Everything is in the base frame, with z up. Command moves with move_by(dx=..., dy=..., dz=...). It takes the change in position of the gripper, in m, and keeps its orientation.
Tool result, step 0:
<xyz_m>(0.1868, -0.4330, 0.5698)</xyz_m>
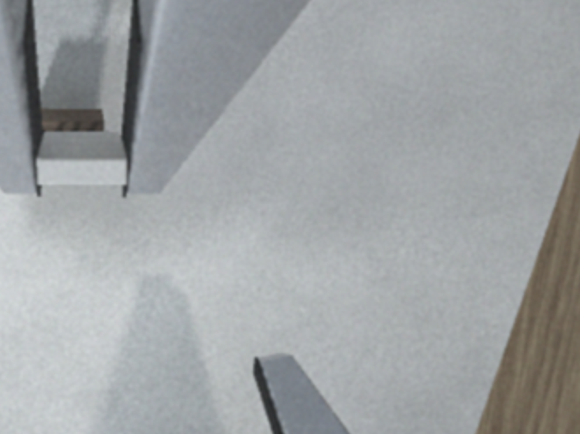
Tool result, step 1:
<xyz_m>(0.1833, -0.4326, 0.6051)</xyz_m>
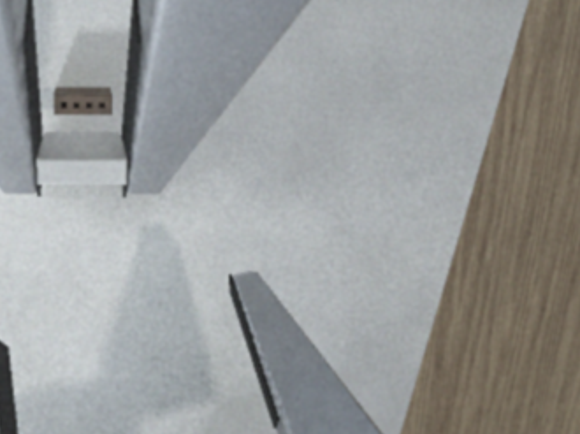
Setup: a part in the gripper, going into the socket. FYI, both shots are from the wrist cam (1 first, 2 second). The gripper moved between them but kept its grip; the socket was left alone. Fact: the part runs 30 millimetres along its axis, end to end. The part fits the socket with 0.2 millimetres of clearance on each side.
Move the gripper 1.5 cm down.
move_by(dx=0.0000, dy=0.0000, dz=-0.0150)
